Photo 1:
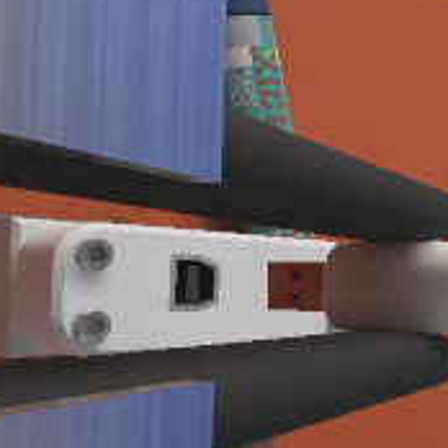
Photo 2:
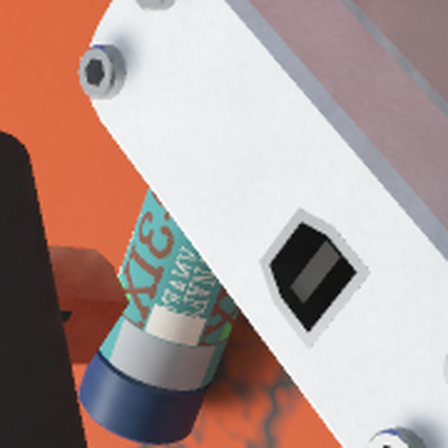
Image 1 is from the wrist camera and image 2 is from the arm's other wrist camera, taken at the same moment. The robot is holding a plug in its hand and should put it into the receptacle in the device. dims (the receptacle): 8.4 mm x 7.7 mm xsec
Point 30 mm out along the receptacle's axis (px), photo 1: [301, 286]
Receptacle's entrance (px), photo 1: [195, 283]
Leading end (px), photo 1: [281, 286]
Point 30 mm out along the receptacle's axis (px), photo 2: [57, 297]

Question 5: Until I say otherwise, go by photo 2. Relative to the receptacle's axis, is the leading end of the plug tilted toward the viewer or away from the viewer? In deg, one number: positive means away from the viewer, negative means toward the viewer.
-8.9

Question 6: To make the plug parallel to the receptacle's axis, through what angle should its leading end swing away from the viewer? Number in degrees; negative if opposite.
8.9
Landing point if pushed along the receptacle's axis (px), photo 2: [315, 280]

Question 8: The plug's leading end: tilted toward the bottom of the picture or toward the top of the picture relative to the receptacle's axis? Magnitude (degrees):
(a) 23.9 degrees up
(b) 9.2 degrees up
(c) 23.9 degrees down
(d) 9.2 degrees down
d
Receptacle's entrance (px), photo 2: [308, 272]

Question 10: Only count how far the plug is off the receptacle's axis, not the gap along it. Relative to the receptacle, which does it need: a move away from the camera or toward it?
away
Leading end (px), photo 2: [97, 302]
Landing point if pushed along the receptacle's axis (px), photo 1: [190, 283]
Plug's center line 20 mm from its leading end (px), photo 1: [384, 286]

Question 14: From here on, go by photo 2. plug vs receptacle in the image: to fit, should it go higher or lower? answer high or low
high
